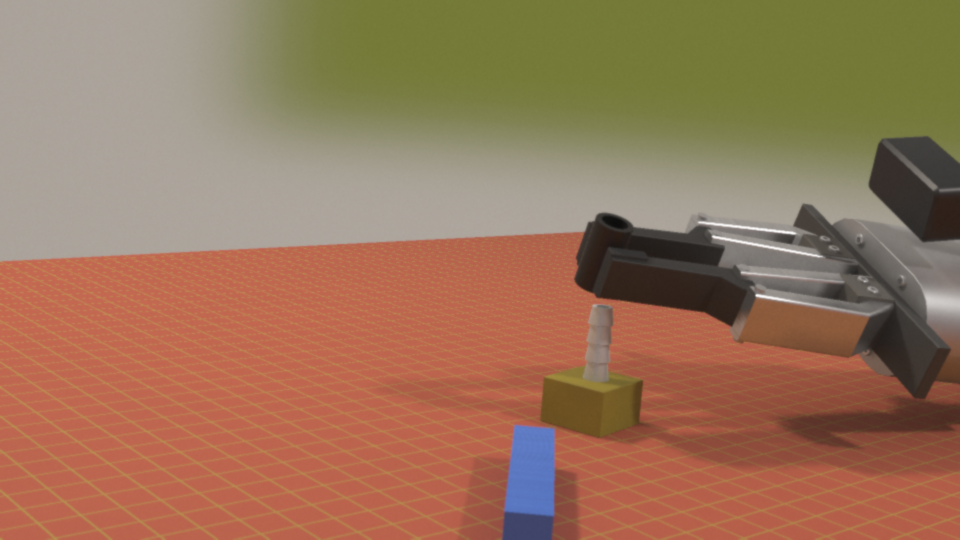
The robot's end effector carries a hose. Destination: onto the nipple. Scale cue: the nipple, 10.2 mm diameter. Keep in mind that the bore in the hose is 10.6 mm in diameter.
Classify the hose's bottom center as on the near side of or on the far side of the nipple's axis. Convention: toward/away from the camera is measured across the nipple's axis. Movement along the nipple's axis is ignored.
Near side
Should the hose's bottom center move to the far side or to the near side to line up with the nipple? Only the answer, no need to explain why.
Far side
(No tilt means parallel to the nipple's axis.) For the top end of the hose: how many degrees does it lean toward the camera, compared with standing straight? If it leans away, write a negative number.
+16.2°
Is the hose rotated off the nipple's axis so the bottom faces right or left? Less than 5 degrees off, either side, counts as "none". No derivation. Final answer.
Left
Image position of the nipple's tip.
[602, 306]
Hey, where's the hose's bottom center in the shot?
[592, 284]
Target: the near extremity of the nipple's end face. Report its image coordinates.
[602, 308]
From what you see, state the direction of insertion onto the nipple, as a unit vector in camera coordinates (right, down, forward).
[-0.08, 0.98, 0.17]
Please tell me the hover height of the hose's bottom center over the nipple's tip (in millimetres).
8.9 mm
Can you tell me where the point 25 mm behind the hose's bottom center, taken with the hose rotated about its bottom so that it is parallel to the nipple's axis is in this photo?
[598, 221]
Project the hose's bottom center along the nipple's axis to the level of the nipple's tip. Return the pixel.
[590, 307]
